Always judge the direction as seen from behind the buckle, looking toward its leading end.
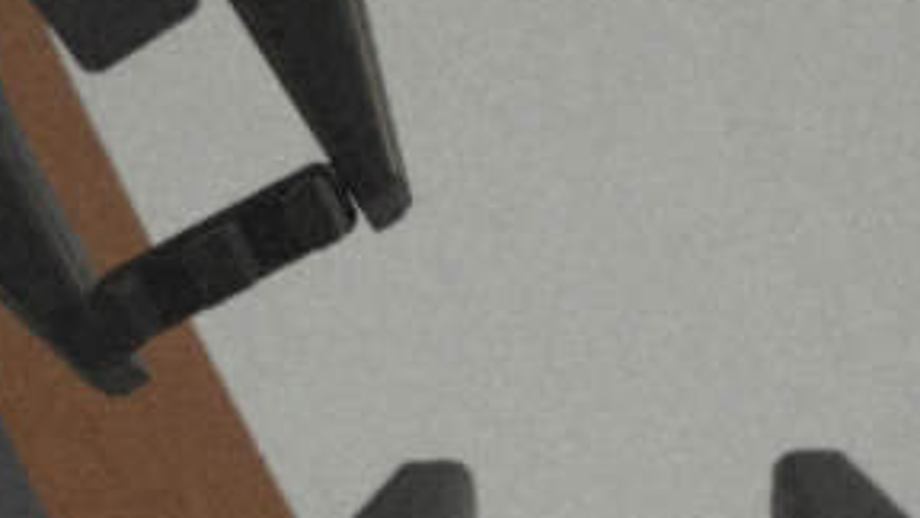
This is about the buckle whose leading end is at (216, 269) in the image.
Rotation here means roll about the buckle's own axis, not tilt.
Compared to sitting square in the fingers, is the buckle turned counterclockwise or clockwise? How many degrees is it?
5° counterclockwise
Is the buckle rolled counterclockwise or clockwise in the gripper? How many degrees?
5° counterclockwise
